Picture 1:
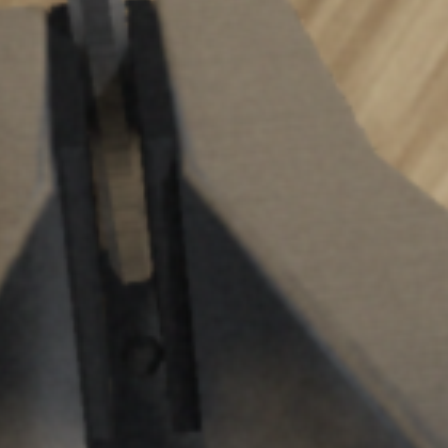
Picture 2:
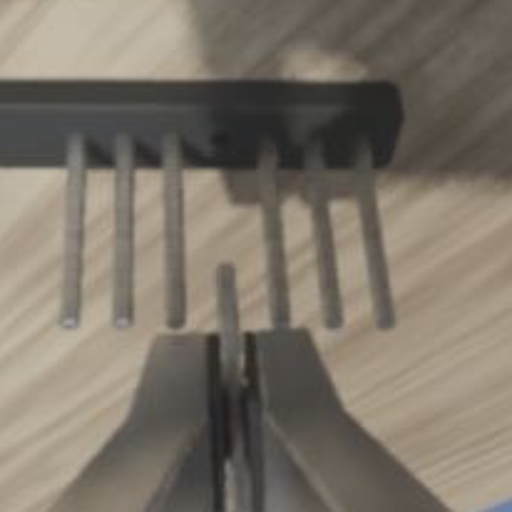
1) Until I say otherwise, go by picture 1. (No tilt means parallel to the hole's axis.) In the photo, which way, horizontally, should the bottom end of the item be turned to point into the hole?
Left
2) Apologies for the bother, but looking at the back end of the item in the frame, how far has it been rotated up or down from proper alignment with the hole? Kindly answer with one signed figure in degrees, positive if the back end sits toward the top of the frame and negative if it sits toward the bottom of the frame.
+9°
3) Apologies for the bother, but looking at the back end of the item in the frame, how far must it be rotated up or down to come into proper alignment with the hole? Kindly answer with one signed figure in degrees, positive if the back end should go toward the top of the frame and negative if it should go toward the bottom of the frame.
-9°
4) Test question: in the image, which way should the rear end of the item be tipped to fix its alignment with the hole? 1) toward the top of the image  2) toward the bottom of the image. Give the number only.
2
